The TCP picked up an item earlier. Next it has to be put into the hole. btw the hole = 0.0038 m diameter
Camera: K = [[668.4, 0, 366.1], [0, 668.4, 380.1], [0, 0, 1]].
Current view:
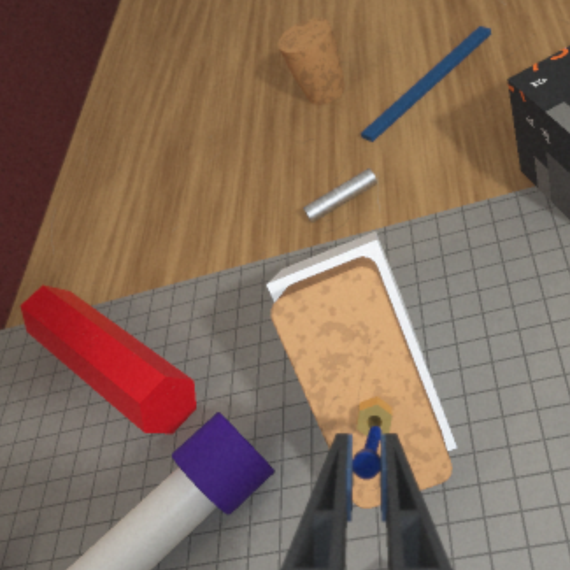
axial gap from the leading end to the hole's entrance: 14.3 mm
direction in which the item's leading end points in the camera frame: [0.09, -0.21, 0.97]
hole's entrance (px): (374, 422)
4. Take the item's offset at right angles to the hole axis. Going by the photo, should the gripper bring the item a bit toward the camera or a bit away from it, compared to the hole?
A bit away from the camera, 2.9 mm.
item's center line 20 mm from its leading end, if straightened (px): (376, 467)
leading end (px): (375, 431)
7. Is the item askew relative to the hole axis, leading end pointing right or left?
right
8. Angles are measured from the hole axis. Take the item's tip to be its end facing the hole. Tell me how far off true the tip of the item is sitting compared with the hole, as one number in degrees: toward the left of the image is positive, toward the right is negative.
-5.0°
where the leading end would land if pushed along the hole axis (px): (375, 411)
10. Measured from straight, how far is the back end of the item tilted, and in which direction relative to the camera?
4.4°, toward the camera
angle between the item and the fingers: 11.4°
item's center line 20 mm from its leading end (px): (367, 460)
